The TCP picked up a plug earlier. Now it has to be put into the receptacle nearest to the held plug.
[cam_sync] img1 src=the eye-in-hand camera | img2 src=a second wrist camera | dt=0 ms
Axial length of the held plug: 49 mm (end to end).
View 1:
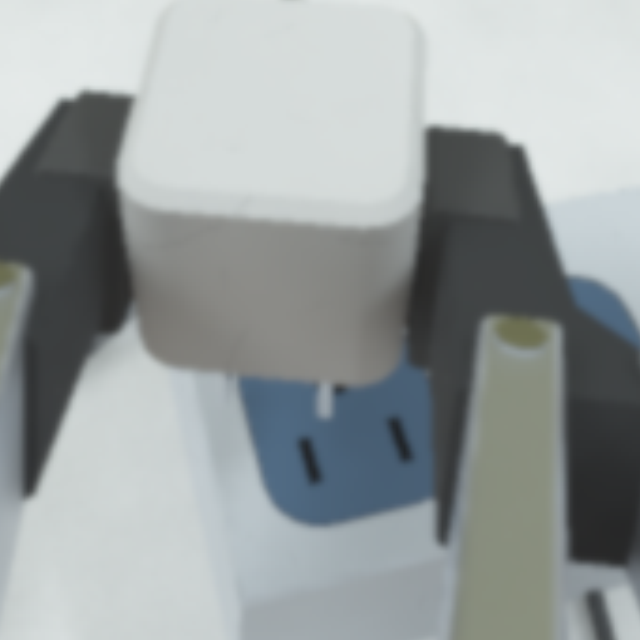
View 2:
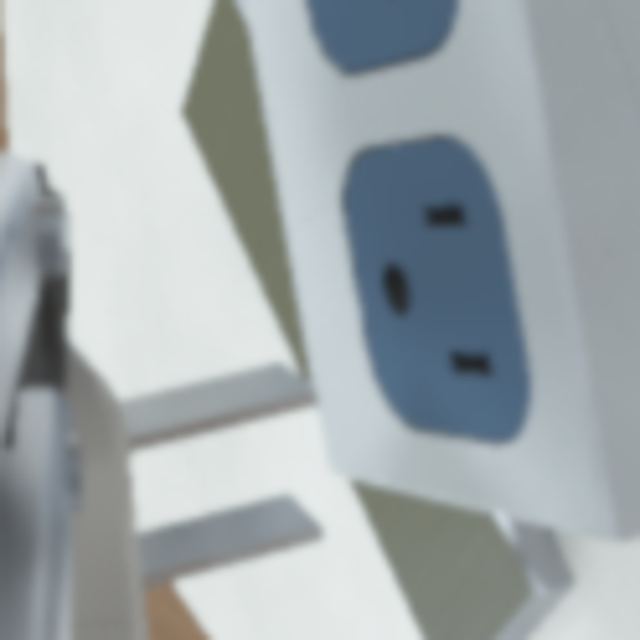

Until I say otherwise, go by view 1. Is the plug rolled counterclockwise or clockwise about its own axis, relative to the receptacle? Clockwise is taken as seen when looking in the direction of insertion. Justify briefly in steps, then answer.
Across its tip, its midline runs from [225, 350] to [335, 360]
Matched to the receptacle, that would run from [226, 368] to [333, 343]
So it's rolled about 21° clockwise
So: clockwise
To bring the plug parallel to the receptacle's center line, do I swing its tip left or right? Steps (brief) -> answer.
Tip at [280, 355]
30 mm back along its center line: [280, 208]
If it were straight, that would be at [289, 209]
The difference has a component of 8.8 px left
At about 8.85 px/mm, that's 8.8 / 8.85 = 1.0 mm
Its back end leans asin(1.0 / 30) = 2° that way, so its tip points right
So: left
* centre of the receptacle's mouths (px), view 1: [344, 415]
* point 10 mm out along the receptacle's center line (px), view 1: [349, 376]
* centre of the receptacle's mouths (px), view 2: [428, 289]
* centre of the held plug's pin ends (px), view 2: [279, 423]
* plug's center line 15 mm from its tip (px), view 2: [118, 464]
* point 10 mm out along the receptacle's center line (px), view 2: [324, 310]
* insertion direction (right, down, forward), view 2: [0.95, -0.17, 0.25]
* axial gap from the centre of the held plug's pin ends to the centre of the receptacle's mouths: 15.0 mm
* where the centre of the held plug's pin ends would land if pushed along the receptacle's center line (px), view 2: [433, 389]
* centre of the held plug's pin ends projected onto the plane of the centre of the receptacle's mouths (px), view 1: [276, 416]
